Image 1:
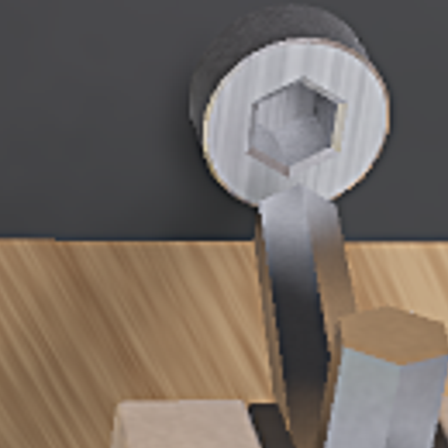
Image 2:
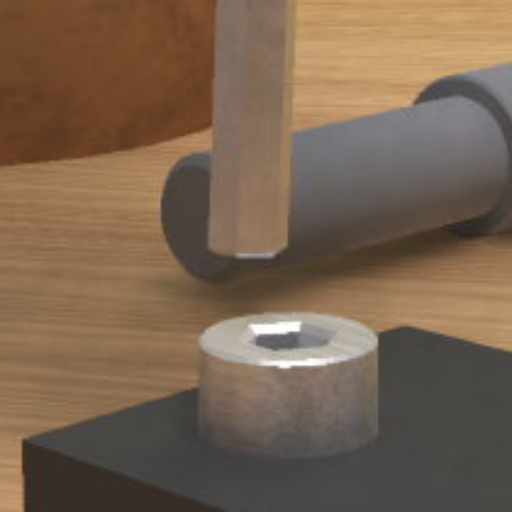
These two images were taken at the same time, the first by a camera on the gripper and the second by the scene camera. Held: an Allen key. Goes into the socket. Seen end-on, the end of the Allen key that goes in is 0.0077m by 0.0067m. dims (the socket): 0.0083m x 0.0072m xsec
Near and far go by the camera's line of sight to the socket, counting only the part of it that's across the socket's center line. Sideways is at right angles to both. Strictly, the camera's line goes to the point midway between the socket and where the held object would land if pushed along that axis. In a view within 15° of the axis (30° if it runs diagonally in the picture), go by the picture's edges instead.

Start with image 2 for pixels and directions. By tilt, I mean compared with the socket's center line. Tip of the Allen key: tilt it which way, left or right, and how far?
2° to the right
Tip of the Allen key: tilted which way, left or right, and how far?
2° to the left
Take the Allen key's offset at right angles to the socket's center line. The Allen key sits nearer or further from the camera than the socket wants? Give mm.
Further, 4.6 mm.
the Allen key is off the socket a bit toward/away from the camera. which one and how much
away, 4.6 mm
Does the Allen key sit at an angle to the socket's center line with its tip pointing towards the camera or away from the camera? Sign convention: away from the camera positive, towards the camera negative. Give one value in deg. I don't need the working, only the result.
-6
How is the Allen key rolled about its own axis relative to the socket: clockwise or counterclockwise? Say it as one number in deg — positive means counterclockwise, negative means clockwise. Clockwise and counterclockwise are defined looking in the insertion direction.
0
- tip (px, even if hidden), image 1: (294, 220)
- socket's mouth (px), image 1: (296, 128)
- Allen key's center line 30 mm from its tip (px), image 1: (322, 394)
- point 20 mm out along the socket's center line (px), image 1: (340, 220)
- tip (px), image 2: (247, 252)
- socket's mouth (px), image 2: (287, 336)
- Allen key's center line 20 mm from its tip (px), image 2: (255, 41)
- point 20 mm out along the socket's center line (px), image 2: (287, 128)
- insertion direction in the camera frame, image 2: [0.05, 0.95, 0.30]
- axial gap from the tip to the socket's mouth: 7.0 mm
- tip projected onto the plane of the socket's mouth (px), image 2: (247, 322)
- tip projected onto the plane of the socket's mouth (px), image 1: (280, 188)
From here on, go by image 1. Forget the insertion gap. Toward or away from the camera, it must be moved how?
Toward the camera
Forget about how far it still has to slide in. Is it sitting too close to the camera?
No
